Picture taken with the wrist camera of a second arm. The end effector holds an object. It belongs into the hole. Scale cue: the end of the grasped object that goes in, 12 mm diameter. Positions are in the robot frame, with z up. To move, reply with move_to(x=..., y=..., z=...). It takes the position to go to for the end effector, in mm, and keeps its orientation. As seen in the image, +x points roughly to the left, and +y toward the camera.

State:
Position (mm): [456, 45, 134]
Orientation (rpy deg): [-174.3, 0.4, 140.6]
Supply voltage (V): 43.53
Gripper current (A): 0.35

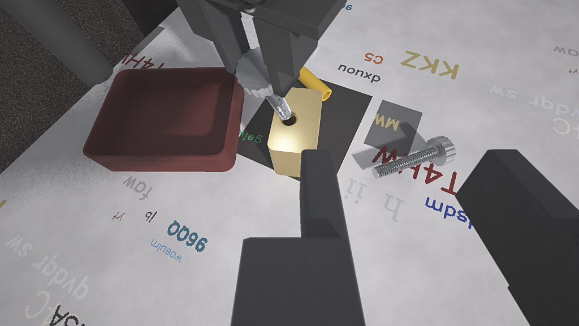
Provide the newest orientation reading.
[-174.3, 0.4, 140.6]

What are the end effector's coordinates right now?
[456, 45, 134]

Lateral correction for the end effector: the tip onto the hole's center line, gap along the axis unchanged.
move_to(x=453, y=47, z=134)
